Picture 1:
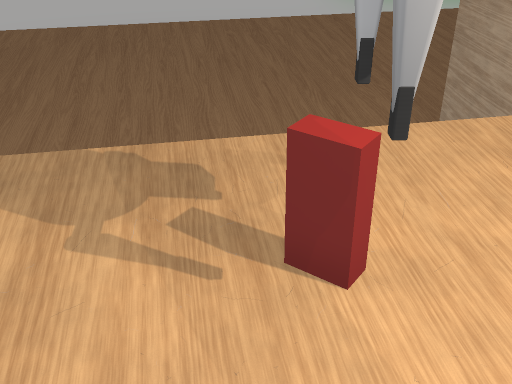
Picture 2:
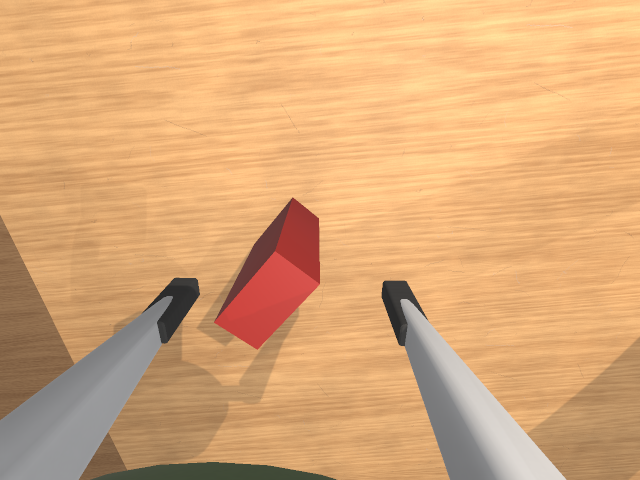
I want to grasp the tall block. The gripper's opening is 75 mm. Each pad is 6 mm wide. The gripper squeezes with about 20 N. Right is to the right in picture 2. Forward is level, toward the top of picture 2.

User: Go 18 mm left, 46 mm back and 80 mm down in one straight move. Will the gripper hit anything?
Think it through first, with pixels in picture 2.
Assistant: Path of the gripper's tip: [290, 287] to [276, 287]
Height above the table: 131 mm to 51 mm
Nothing is in the way.
Answer: No
